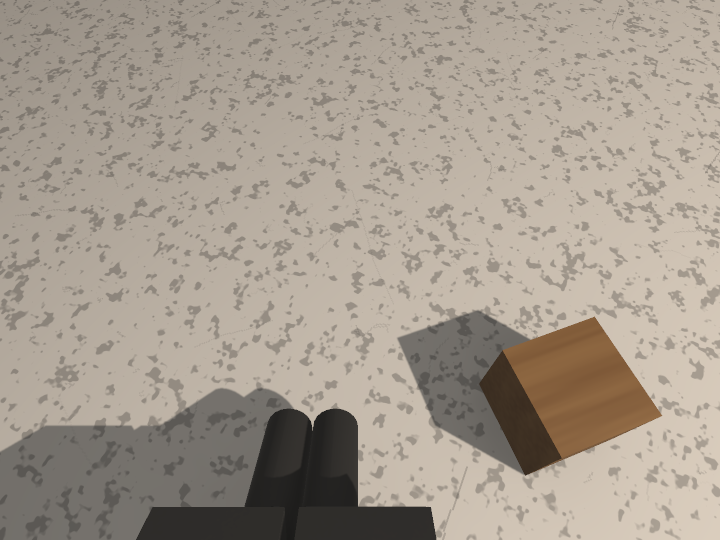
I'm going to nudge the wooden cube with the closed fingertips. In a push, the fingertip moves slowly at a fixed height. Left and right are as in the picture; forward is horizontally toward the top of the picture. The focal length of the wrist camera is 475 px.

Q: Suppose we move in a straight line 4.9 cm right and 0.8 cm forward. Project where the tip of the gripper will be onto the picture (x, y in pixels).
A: (526, 398)

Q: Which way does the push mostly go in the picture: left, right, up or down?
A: right

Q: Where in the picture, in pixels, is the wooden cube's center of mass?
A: (559, 397)

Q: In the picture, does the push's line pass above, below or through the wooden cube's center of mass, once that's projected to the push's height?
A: Through it

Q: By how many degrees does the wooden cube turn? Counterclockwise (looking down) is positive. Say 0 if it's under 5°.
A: 0
